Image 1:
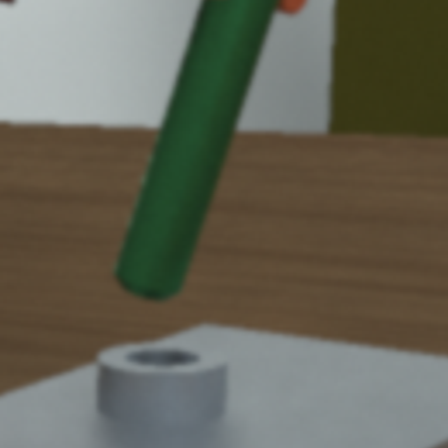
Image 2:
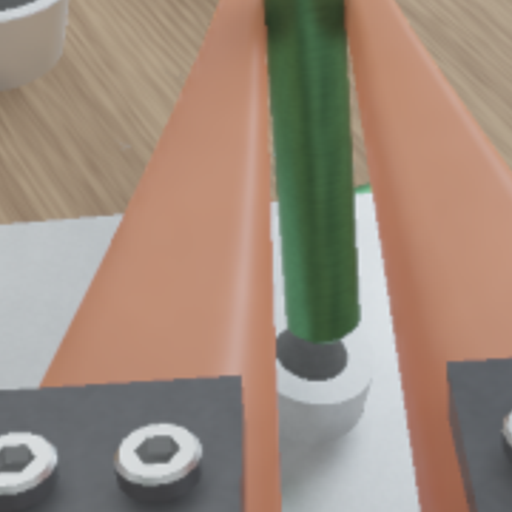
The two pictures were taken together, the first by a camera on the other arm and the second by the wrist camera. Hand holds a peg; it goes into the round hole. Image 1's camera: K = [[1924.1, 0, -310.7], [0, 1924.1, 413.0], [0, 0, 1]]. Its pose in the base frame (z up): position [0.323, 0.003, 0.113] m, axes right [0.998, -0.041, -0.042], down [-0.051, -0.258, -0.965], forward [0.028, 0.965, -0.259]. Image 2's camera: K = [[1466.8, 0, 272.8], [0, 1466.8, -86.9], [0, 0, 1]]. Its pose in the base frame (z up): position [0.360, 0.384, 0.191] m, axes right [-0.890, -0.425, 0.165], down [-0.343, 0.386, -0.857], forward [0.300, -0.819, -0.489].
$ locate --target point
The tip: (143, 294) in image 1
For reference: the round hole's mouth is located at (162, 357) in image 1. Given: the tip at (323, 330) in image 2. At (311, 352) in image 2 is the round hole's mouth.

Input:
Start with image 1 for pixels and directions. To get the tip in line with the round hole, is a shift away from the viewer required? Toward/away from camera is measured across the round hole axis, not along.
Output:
no

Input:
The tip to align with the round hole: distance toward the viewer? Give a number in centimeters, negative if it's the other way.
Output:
0.3
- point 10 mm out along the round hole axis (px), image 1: (163, 283)
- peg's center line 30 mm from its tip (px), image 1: (215, 74)
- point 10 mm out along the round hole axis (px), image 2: (325, 295)
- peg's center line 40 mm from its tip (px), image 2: (305, 34)
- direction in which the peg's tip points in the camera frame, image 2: [0.06, 0.94, 0.34]
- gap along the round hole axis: 0.8 cm
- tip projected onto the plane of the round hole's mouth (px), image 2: (312, 375)
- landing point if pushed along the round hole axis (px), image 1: (142, 352)
